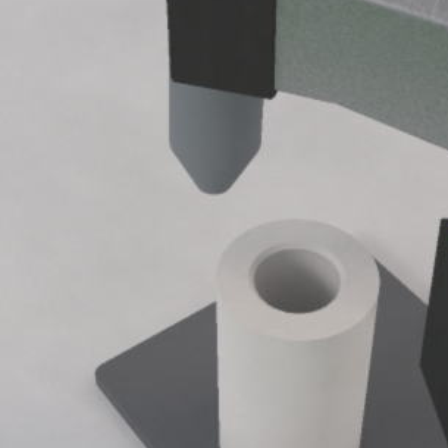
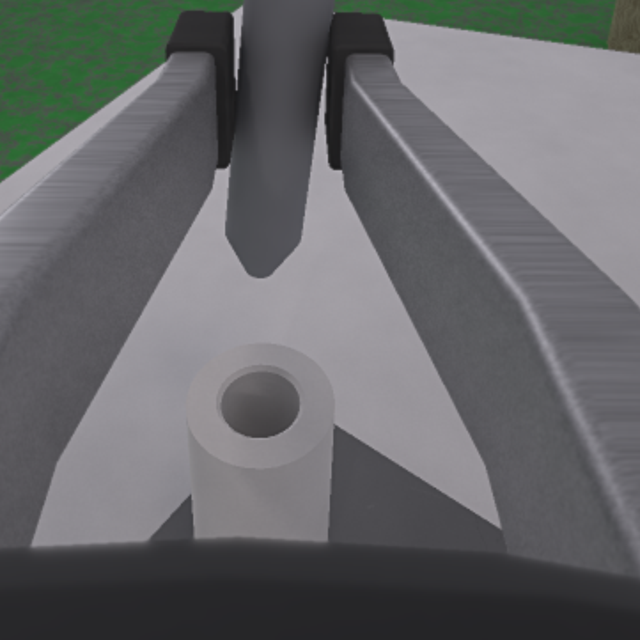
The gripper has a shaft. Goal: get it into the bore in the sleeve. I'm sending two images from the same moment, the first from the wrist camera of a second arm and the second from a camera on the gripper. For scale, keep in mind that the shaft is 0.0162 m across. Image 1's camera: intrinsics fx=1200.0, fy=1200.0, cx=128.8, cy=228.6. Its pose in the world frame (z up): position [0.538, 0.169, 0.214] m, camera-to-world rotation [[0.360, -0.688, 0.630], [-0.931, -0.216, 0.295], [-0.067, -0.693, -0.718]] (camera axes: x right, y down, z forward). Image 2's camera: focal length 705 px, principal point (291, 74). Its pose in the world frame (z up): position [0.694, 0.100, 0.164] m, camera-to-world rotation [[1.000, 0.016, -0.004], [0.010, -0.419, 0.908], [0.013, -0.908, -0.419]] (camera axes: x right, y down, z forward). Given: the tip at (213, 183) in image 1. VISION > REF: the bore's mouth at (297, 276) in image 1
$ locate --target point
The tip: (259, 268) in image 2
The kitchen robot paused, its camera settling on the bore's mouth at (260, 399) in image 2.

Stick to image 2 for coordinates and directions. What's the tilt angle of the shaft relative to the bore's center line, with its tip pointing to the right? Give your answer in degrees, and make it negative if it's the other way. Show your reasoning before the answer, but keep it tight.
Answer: Tip at (259, 268)
50 mm back along its center line: (282, 58)
If it were straight, that would be at (257, 56)
The difference has a component of 24.9 px to the right
At about 5.35 px/mm, that's 24.9 / 5.35 = 4.7 mm
Its tail end leans asin(4.7 / 50) = 5° that way, so its tip points to the left
Answer: -5
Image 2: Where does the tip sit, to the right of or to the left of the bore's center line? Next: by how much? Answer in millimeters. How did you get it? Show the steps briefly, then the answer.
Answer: Tip at (259, 268), bore at (260, 399)
Gap along the axis ≈ 21.1 mm
Pushed straight in, it lands at (259, 341)
Its miss has a component of 0.1 px to the left
Scale that way ≈ 4.57 px/mm
Offset = 0.1 / 4.57 = 0.0 mm
Answer: 0.0 mm
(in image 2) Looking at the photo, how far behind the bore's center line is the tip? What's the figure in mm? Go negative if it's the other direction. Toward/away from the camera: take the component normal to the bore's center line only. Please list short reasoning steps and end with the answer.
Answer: Image 2: tip at (259, 268), bore at (260, 399)
Image 1: tip at (213, 183), bore at (297, 276)
Let g be the gap along the axis, d the offset away from image 2's camera, and s the offset to the right in image 2
s ≈ 0.0 mm
In image 2 it looks 25.9 mm out along the axis: 0.65 g + 0.76 d = 25.9
In image 1 it looks -15.8 mm across the axis (right is positive): -0.98 d + 0.18 s = -15.8
Solving: g = 21.0 mm, d = 16.1 mm
Answer: 16.1
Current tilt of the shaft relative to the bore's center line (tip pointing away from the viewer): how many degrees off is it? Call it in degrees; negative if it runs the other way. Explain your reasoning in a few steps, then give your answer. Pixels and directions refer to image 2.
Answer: If it were straight, the shaft would be seen about 50° from end-on
It's seen about 49° from end-on
Its tail end leans 50 - 49 = 1° toward the viewer, so its tip points away from the viewer
Answer: 1
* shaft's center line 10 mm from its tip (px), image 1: (215, 139)
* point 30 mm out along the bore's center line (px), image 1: (302, 161)
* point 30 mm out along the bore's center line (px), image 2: (259, 287)
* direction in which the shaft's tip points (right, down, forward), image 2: [-0.11, 0.90, 0.42]
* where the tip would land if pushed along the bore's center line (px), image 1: (215, 261)
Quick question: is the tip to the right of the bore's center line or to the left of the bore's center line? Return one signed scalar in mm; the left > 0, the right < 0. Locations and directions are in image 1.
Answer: 15.6
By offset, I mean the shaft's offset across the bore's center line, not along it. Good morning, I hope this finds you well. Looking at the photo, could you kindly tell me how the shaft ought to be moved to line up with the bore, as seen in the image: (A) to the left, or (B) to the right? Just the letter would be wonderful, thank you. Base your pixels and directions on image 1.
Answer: B
